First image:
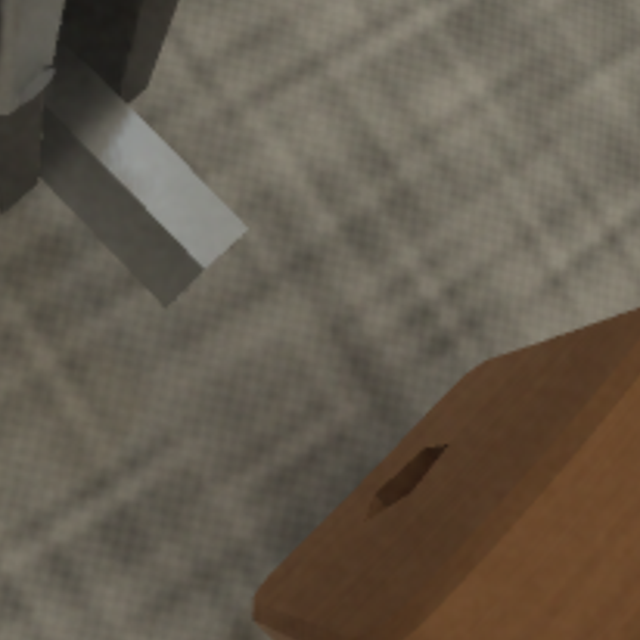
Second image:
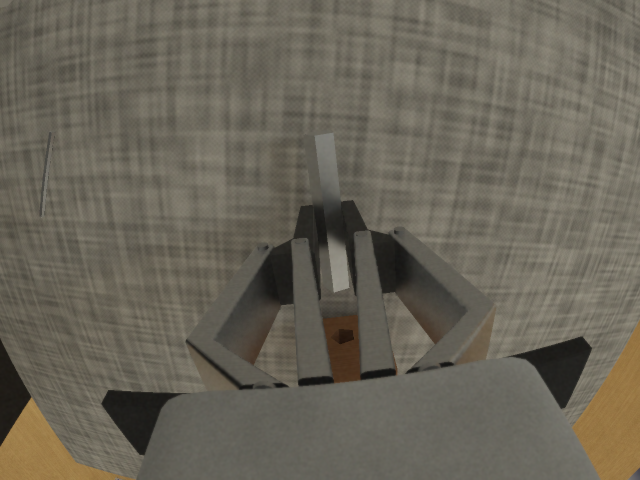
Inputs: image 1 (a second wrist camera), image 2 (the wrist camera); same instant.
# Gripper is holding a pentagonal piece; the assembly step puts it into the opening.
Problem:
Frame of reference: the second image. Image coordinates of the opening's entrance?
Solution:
[343, 335]

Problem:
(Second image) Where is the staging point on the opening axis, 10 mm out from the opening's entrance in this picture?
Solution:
[341, 323]

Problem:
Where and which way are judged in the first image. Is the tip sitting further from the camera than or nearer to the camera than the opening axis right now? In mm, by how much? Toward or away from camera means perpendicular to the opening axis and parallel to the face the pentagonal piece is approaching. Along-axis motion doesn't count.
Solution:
0.0 mm

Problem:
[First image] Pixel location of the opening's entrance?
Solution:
[404, 480]

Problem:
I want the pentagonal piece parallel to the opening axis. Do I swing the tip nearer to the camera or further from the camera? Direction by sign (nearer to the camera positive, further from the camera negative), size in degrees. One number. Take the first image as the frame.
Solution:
0

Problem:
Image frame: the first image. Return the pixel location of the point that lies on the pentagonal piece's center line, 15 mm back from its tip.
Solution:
[129, 187]

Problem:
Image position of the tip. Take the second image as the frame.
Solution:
[337, 284]

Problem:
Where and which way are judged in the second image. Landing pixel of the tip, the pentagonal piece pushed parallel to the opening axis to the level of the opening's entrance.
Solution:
[343, 335]

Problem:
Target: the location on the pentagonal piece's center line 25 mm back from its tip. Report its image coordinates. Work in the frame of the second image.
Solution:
[332, 245]

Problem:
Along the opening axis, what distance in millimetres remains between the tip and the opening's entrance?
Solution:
38.5 mm

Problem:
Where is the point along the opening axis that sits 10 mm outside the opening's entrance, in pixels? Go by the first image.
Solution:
[355, 426]

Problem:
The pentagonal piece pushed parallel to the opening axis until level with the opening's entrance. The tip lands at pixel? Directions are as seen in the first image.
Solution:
[404, 480]

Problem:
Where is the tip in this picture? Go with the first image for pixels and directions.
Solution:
[208, 268]
